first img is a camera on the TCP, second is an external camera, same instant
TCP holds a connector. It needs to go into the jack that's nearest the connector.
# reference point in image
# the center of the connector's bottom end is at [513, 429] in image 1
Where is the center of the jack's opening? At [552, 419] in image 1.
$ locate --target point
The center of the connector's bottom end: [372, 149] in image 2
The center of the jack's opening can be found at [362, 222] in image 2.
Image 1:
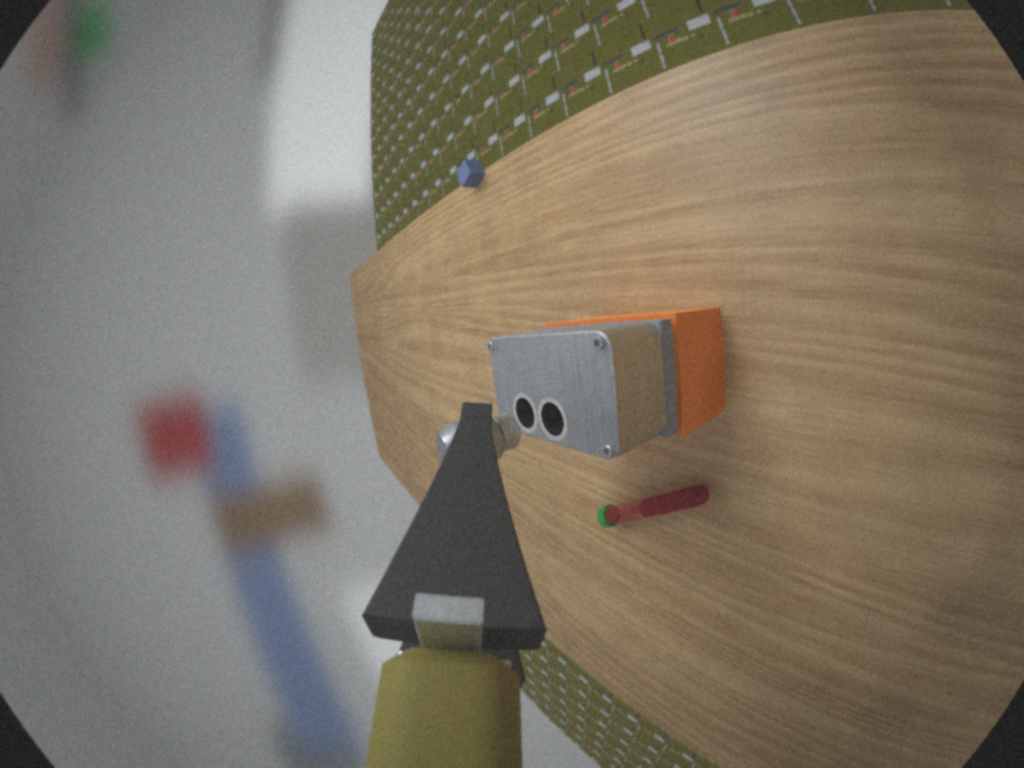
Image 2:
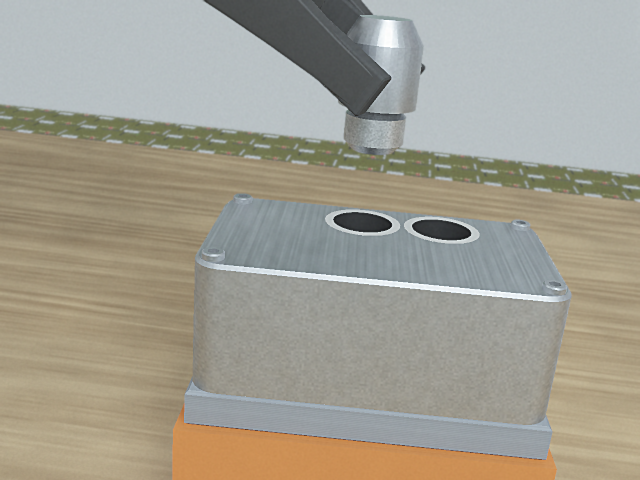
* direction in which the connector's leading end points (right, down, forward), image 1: [0.83, -0.20, 0.52]
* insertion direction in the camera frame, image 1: [0.83, -0.20, 0.52]
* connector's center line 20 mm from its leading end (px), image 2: [379, 85]
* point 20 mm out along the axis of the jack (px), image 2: [368, 163]
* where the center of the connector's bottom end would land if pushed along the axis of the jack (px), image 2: [364, 223]
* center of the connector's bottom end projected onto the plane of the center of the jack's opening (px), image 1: [551, 416]
